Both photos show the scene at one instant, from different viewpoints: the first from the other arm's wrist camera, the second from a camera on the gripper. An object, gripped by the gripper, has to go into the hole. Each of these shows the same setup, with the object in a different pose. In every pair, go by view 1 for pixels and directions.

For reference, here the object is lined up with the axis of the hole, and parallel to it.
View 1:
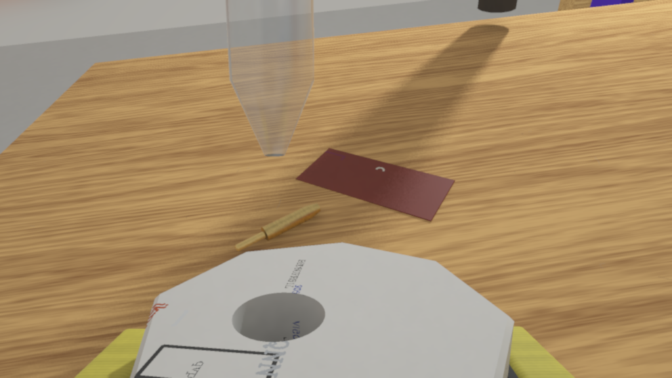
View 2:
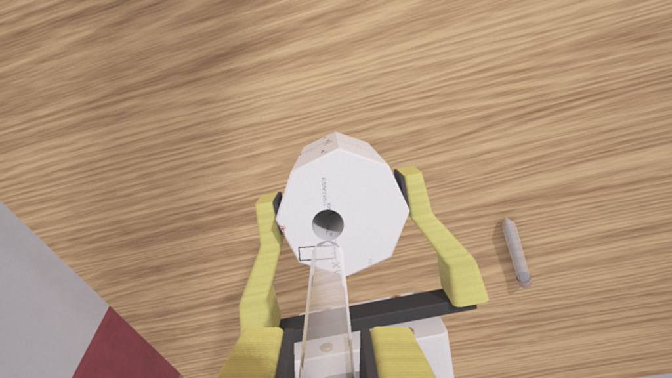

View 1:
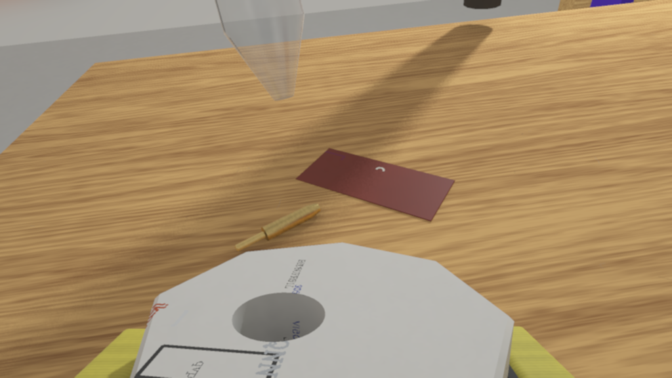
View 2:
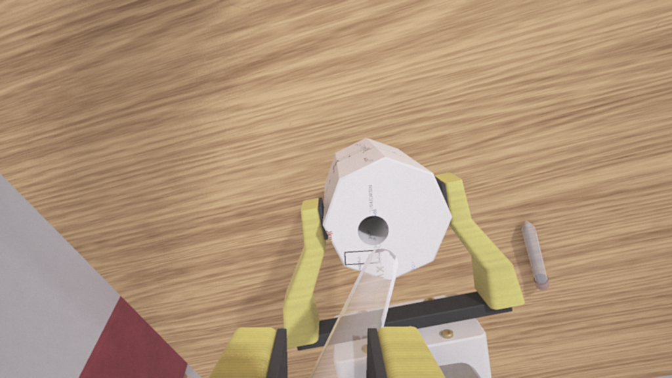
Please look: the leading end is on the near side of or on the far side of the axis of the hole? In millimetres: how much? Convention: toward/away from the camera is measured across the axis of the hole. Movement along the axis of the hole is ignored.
1 mm to the far side

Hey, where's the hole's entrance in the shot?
[279, 314]

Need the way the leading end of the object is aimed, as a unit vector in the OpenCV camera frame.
[0.24, 0.96, 0.14]

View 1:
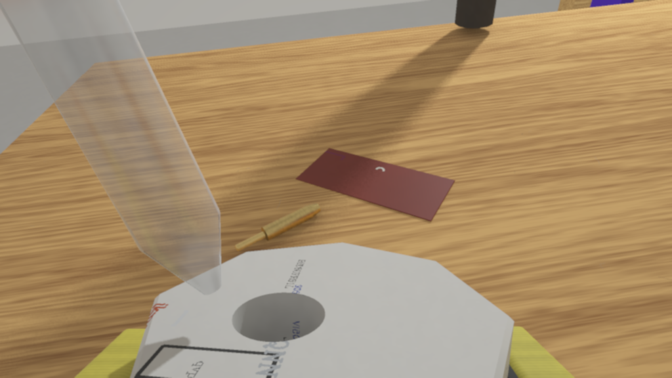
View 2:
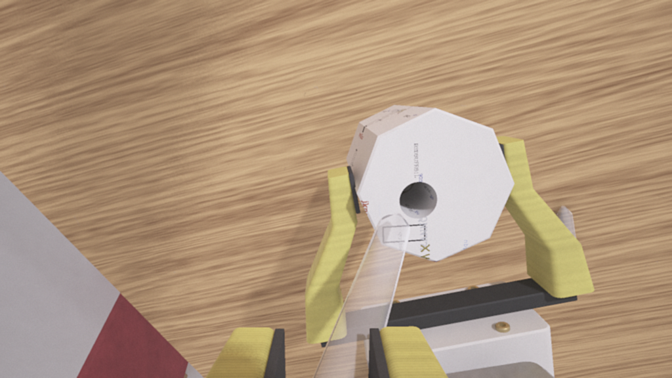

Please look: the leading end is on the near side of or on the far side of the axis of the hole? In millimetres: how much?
1 mm to the near side

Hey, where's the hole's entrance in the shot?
[279, 314]

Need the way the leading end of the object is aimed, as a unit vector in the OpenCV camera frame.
[0.32, 0.89, 0.33]

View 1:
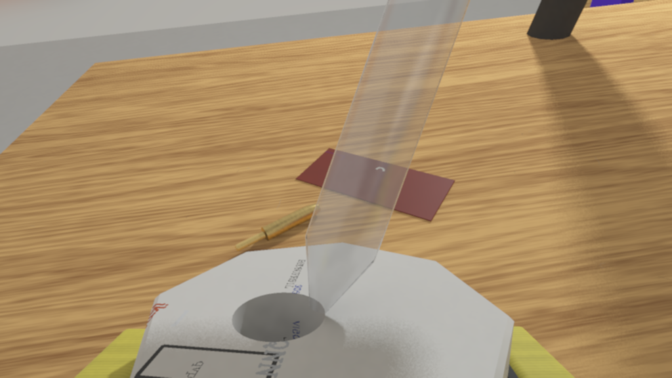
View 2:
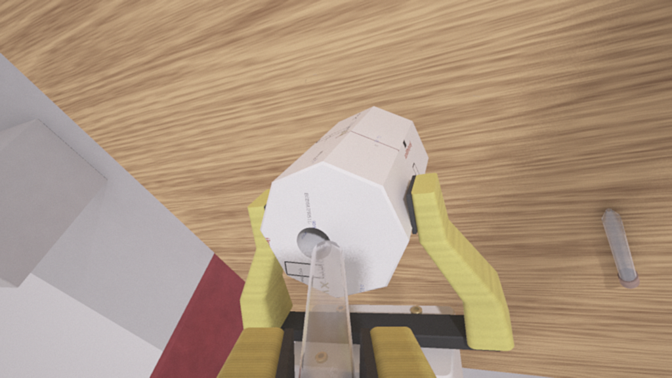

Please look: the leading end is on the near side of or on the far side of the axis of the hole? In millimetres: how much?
1 mm to the near side

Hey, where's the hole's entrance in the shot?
[279, 314]

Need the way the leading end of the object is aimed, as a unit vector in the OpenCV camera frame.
[-0.33, 0.94, 0.07]

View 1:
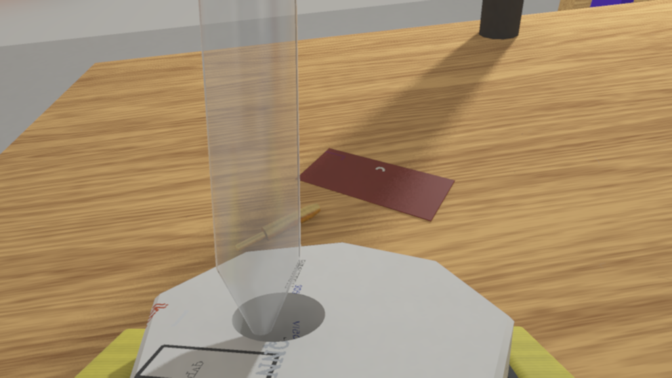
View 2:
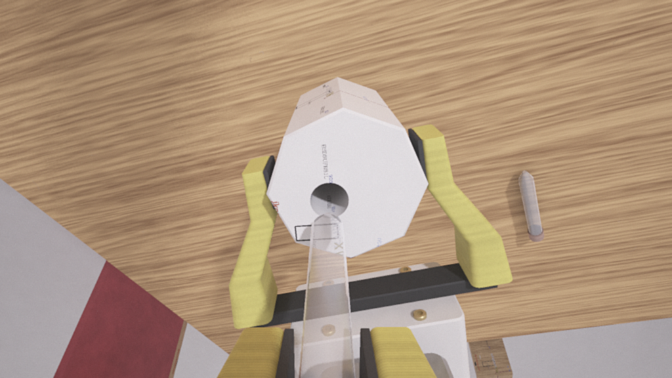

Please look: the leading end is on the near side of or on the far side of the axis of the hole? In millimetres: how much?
4 mm to the near side

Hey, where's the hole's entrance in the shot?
[279, 314]

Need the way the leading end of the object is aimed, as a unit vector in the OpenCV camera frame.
[-0.01, 0.97, 0.22]

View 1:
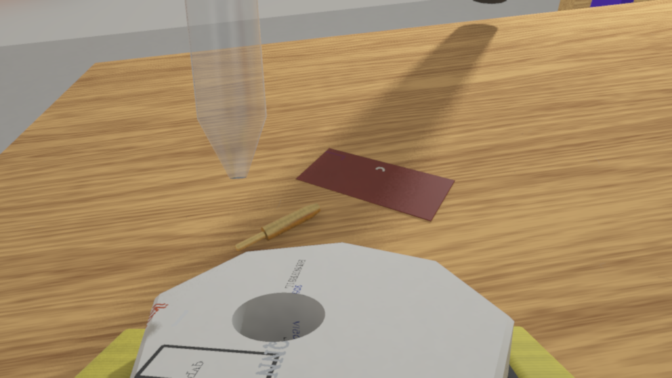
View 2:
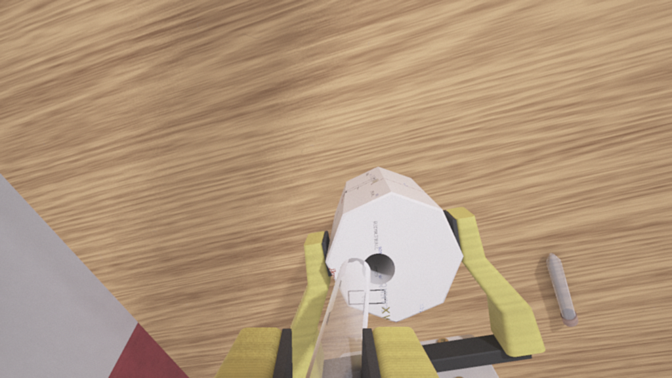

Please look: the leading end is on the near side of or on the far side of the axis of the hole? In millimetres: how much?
10 mm to the far side

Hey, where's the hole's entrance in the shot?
[279, 314]

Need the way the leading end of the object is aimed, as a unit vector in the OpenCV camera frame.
[0.05, 0.99, 0.16]
